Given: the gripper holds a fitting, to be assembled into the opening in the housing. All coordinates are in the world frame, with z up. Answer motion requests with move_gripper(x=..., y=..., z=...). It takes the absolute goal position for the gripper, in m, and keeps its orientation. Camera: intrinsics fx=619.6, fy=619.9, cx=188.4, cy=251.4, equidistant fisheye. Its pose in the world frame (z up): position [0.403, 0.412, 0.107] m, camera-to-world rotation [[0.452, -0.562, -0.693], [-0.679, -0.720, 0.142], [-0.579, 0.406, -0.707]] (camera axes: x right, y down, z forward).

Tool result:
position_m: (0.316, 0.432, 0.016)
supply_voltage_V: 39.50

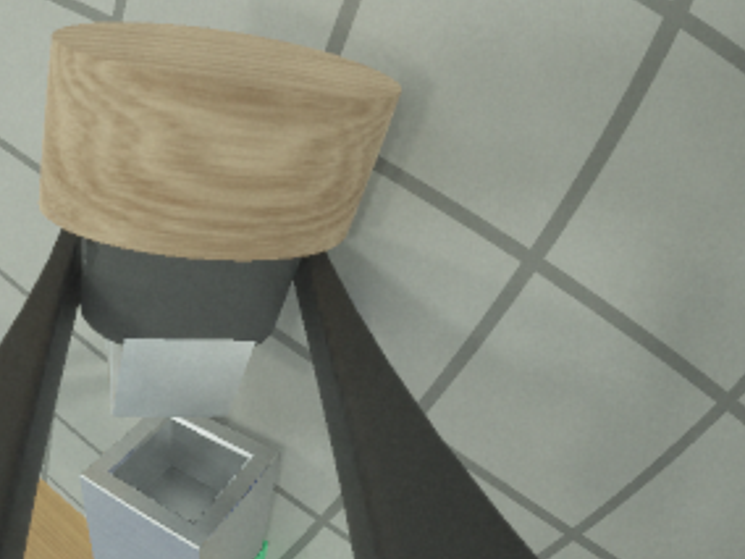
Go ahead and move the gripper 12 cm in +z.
move_gripper(x=0.316, y=0.432, z=0.136)
